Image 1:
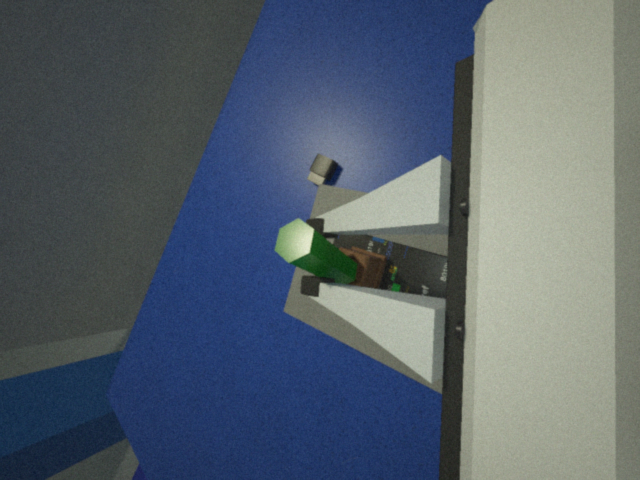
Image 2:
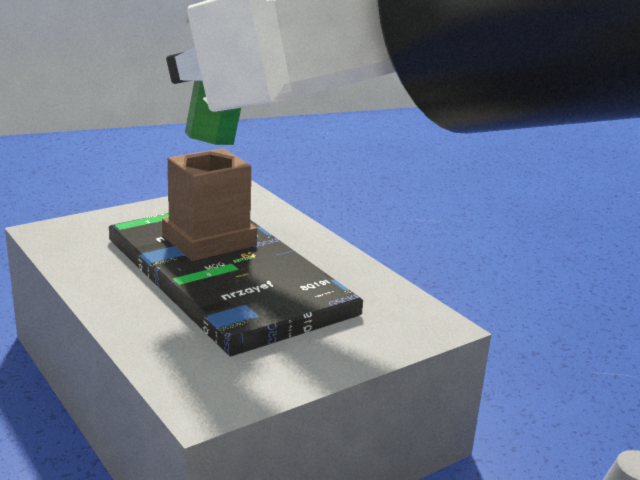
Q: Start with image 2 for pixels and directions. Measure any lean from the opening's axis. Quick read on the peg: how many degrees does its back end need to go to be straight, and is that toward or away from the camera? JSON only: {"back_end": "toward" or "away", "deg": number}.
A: {"back_end": "toward", "deg": 8}
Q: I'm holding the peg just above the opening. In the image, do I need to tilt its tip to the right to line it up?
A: Yes
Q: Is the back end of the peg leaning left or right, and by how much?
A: Right, 11°
